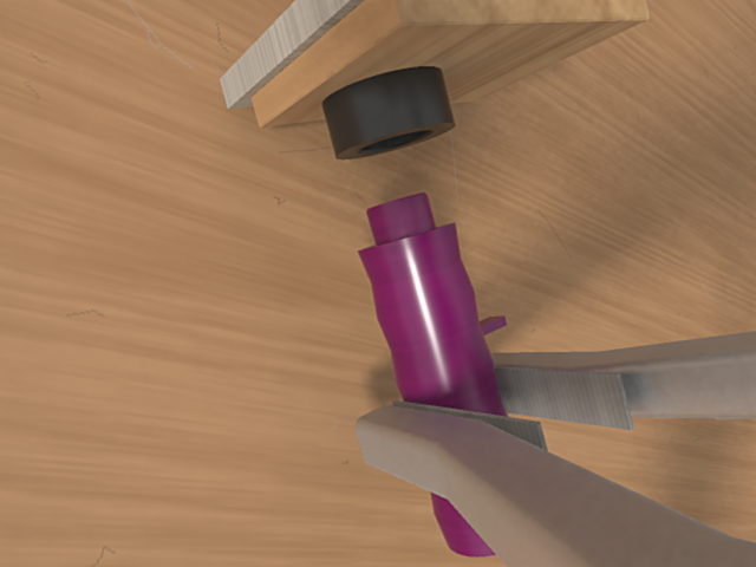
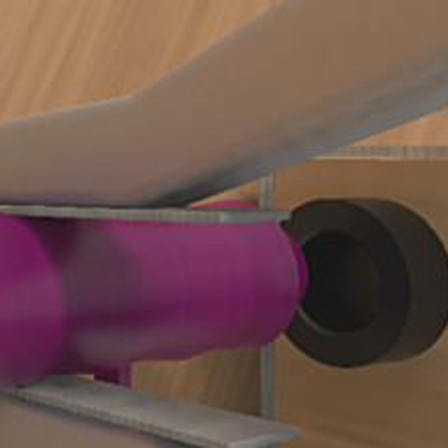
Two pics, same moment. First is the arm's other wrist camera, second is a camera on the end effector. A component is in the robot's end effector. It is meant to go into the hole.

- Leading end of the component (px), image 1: [395, 200]
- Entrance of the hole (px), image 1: [395, 142]
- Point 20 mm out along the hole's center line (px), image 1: [421, 242]
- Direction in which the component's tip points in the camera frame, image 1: [-0.28, -0.96, -0.08]
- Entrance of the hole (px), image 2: [332, 282]
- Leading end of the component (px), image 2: [270, 270]
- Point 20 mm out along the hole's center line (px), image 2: [236, 289]
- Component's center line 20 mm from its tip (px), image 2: [168, 280]
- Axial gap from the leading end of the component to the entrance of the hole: 10.9 mm
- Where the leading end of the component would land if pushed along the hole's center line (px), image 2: [320, 266]
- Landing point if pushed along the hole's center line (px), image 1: [381, 146]

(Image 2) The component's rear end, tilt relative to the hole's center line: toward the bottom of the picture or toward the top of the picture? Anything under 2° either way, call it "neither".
neither

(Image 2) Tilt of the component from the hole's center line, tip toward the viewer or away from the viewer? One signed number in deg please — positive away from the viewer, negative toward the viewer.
0

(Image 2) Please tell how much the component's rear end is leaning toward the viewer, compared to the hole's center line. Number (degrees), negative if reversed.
0

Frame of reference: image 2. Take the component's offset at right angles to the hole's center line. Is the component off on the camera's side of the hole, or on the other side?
the other side

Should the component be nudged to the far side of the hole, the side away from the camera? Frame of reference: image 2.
No

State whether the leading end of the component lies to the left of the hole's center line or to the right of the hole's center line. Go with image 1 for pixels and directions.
Left
